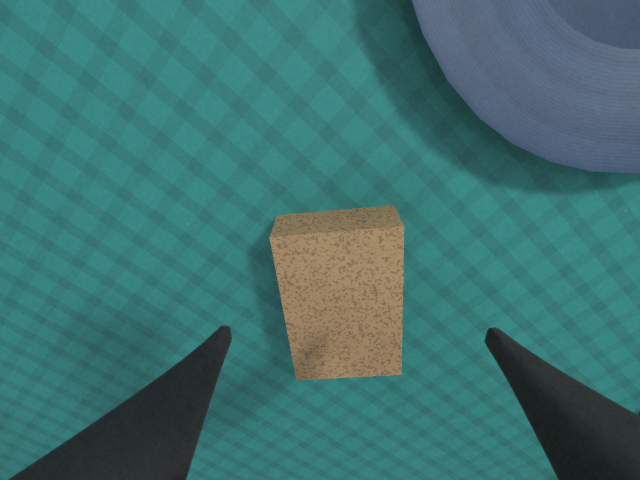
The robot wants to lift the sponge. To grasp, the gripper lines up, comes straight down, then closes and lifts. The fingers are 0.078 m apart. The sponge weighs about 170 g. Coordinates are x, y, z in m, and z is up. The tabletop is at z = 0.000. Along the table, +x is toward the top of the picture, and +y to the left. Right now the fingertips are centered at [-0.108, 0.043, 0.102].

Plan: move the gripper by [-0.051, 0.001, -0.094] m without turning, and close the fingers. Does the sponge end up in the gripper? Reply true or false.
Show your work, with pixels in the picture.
Open fingertips: [277, 289] and [401, 290]
Their height above the table: 0.008 m
Way in: clear.
The fingers overlap it by 0.022 m from their tips.
Width at the pads: 0.068 m
Once gripped, the pads press on it about 5° from head-on.
Weight: about 170 g
Center of mass: [341, 298], 0.002 m horizontally from the middle of where it's gripped
The pads can hold that.
Answer: true
